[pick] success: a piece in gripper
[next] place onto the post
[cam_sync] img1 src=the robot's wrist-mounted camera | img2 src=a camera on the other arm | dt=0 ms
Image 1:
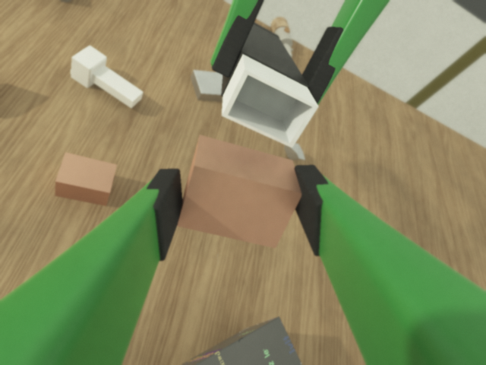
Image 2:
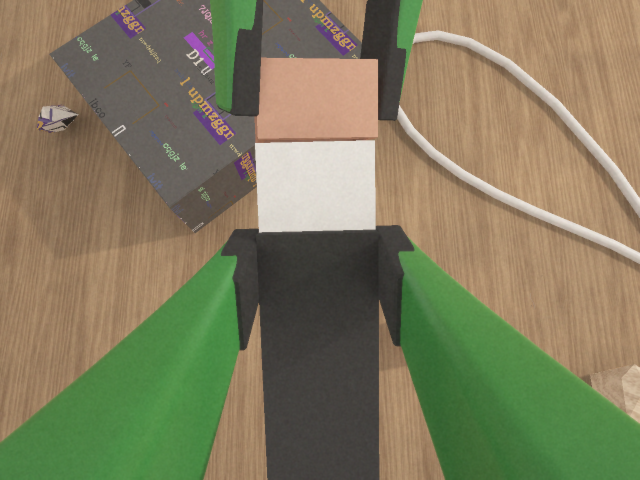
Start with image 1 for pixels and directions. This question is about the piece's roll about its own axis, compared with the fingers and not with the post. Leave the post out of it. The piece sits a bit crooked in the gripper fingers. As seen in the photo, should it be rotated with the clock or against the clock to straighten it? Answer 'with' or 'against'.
against

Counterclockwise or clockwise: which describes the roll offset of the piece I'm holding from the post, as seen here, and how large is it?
Counterclockwise, 9°.

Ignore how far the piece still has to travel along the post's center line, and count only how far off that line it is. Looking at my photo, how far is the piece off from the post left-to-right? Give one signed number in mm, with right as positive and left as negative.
-13.4 mm

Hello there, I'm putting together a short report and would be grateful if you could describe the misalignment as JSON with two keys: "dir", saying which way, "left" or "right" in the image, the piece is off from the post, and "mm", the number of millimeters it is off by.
{"dir": "left", "mm": 13.4}

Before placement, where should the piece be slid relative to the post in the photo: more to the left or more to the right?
It should be slid more to the right.

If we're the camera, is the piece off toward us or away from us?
away from us

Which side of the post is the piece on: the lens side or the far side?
the far side
